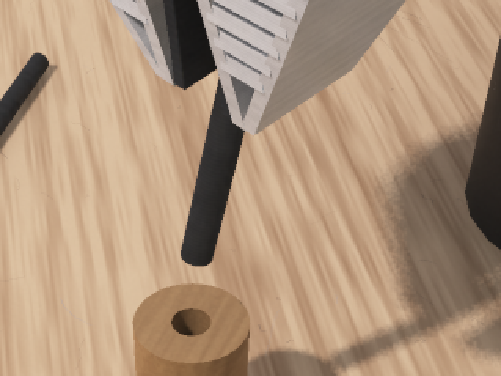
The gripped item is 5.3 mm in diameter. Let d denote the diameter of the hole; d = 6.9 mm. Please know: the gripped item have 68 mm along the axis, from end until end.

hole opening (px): (191, 322)
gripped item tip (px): (196, 255)
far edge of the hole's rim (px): (191, 308)
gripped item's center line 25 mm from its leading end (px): (228, 122)
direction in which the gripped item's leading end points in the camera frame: [-0.13, 0.63, 0.76]
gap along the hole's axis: 15.5 mm
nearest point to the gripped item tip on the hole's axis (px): (191, 250)
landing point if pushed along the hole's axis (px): (196, 327)
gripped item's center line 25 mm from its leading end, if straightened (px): (197, 118)
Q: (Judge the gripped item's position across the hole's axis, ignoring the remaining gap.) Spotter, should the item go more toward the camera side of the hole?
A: No
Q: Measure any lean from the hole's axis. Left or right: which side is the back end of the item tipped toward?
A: Right
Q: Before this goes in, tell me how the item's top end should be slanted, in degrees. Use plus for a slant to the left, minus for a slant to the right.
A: +10°
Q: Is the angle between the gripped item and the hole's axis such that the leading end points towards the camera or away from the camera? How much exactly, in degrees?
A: away, 1°
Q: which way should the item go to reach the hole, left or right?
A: left
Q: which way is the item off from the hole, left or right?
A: right
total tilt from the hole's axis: 10°
